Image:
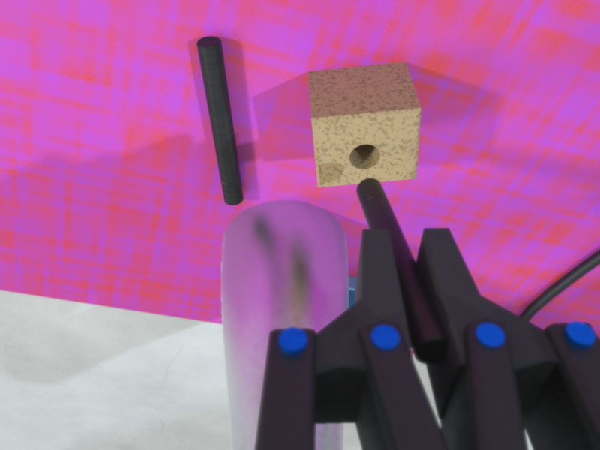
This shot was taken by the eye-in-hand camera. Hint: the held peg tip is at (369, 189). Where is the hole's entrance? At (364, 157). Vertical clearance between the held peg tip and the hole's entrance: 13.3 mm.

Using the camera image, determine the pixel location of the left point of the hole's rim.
(349, 160)
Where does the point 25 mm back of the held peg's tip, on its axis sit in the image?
(390, 242)
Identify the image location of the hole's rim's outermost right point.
(380, 154)
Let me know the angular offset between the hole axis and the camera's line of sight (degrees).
38
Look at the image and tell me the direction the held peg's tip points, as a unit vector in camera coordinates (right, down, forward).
[-0.09, -0.54, 0.84]
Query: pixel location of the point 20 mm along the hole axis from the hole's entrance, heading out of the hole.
(373, 205)
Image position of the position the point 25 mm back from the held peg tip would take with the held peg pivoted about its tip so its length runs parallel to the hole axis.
(381, 259)
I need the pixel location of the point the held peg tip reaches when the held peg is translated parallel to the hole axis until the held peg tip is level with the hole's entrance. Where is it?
(363, 158)
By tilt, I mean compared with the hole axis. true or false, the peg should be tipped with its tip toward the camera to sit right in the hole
true
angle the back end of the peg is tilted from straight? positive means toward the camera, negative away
+11°
